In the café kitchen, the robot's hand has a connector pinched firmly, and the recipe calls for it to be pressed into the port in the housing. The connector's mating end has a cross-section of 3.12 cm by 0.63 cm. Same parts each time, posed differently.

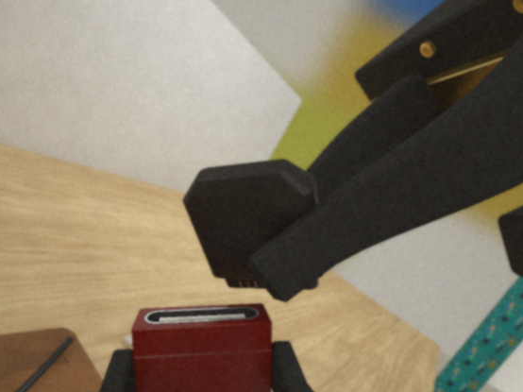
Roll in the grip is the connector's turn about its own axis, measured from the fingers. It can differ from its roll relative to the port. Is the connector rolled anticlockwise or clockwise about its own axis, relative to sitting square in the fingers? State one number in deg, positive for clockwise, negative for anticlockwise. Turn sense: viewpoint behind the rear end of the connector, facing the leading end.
+27

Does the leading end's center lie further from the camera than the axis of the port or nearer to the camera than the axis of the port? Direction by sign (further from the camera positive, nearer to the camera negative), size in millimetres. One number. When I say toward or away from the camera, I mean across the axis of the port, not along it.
+16.2

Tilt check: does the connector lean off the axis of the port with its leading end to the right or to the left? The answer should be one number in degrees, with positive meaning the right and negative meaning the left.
+13

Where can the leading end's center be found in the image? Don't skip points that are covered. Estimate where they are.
(270, 282)

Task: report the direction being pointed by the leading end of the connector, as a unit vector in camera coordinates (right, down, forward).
[0.27, 0.77, 0.59]

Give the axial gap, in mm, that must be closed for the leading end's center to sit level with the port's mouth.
4.1 mm

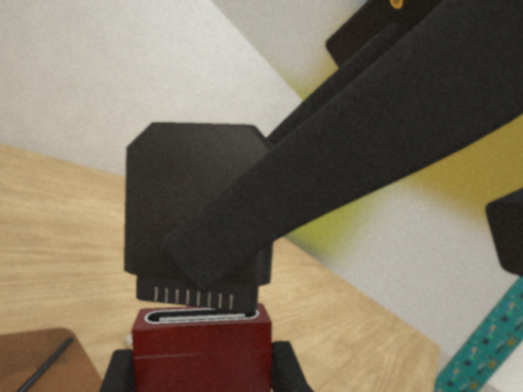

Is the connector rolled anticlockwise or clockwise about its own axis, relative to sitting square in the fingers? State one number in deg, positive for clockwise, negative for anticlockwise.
+13

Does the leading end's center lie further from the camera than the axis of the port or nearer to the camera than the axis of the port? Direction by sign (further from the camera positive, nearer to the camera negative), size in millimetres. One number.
-12.5

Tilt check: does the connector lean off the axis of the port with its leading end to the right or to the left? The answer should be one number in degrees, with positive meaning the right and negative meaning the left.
-4

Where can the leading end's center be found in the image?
(195, 302)

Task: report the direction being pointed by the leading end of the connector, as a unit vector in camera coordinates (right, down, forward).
[-0.05, 0.99, 0.12]

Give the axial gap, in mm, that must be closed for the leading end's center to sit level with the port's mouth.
9.2 mm

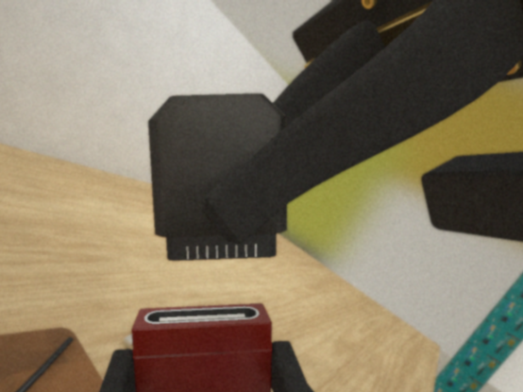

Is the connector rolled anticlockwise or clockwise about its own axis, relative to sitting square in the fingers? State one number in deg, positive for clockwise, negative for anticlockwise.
+15

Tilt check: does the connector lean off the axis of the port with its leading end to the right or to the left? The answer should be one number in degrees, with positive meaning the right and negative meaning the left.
+1

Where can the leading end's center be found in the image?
(221, 256)

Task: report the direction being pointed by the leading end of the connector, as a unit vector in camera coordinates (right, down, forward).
[0.03, 0.99, 0.15]

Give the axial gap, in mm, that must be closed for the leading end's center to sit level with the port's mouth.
17.4 mm

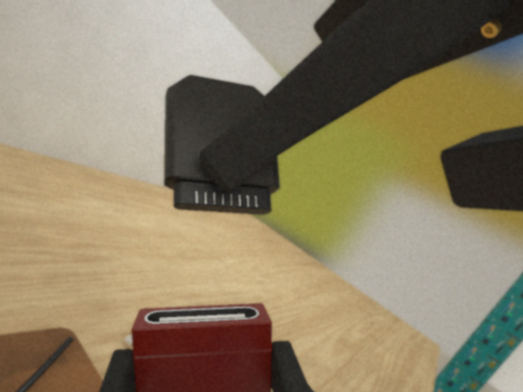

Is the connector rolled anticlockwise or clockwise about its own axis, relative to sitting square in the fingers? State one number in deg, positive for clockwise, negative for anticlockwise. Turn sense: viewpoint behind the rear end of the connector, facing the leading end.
-12

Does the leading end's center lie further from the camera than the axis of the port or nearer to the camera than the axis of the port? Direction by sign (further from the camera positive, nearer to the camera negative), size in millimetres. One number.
+9.8

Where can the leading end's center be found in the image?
(224, 209)

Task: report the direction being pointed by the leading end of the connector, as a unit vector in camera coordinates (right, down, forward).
[0.03, 0.97, -0.25]

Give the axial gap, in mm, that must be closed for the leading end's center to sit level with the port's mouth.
29.6 mm

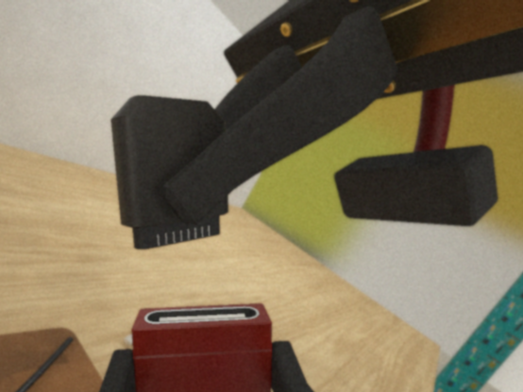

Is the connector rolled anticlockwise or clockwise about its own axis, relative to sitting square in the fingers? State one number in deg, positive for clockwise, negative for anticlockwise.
-10

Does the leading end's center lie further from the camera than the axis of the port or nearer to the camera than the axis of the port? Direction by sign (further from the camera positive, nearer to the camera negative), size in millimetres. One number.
+15.3

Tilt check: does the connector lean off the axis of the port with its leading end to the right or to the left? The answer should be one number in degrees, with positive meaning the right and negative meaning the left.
+1

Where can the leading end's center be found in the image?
(180, 240)

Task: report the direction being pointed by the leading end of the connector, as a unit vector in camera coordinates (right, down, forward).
[0.04, 0.98, 0.18]

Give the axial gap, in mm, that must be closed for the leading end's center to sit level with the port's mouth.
19.1 mm

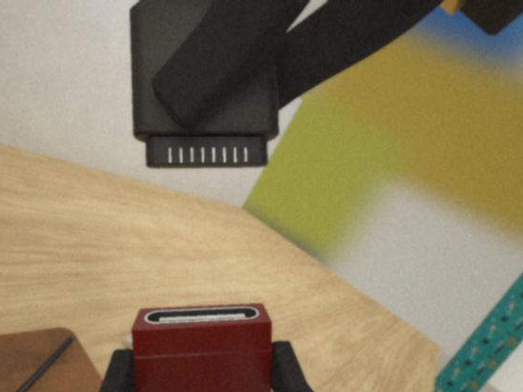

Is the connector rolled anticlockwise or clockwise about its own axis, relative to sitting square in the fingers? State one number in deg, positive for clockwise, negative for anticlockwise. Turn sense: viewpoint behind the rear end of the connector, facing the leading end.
-29

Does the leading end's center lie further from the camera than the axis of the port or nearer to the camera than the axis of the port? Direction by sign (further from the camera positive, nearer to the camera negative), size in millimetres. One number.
-5.1

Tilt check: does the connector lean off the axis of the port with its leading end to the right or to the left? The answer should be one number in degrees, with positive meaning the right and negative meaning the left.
0

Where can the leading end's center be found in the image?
(207, 166)

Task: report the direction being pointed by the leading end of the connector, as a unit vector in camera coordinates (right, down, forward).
[0.03, 1.00, 0.00]

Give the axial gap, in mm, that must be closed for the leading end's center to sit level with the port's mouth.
42.9 mm

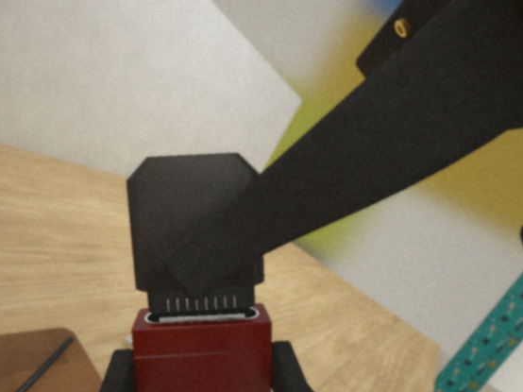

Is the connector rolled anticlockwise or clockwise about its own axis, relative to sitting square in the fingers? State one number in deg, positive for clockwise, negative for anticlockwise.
-11

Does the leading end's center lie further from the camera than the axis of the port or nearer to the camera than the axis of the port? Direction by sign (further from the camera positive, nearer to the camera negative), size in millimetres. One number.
0.0

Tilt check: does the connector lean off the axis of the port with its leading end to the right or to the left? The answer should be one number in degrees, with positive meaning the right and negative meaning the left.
+2

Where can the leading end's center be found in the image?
(202, 307)

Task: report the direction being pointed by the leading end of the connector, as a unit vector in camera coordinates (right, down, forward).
[0.05, 0.99, 0.14]

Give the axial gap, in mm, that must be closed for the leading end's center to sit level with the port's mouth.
2.4 mm

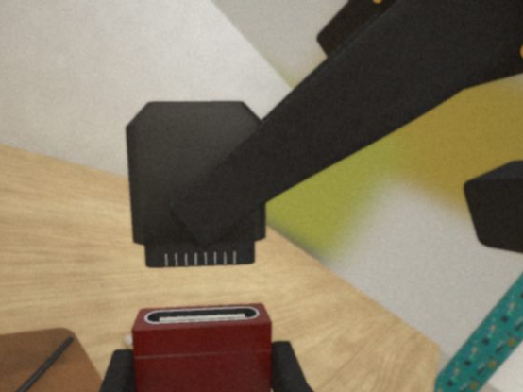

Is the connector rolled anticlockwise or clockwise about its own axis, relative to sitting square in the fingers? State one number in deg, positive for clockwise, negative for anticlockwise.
0

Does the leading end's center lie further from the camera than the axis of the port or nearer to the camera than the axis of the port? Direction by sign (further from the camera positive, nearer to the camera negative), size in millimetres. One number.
0.0

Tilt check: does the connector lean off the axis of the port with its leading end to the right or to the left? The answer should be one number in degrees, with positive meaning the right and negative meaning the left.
0

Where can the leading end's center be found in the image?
(200, 263)

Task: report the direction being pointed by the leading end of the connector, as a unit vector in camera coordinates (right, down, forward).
[0.02, 0.98, 0.18]

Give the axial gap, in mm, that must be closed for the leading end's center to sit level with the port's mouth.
15.6 mm
